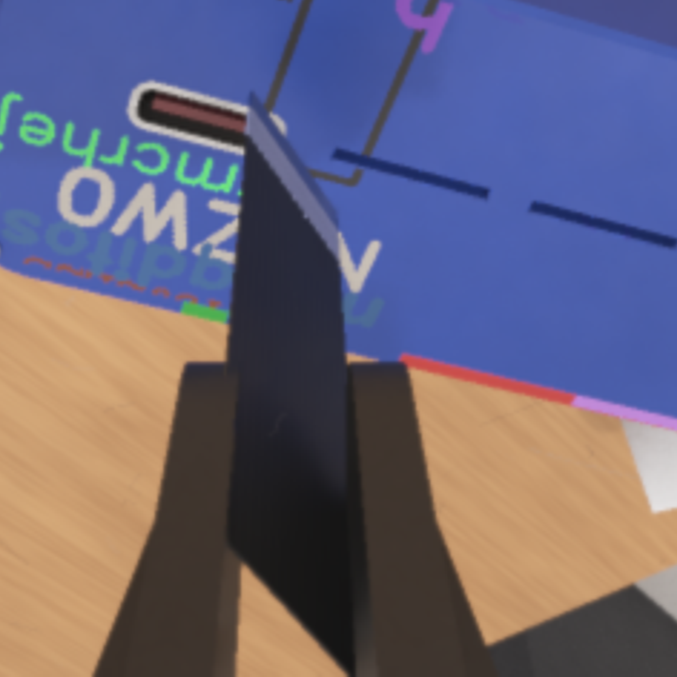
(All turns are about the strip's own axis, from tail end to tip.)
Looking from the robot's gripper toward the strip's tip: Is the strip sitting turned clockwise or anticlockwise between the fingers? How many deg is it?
30 degrees anticlockwise

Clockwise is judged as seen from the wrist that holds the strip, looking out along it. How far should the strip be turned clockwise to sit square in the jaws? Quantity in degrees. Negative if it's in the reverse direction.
30

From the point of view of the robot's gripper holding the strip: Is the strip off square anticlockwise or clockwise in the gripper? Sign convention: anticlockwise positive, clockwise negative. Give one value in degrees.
30

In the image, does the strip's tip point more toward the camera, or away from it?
away

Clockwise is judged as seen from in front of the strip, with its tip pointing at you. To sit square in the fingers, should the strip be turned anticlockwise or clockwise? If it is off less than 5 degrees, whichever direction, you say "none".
anticlockwise
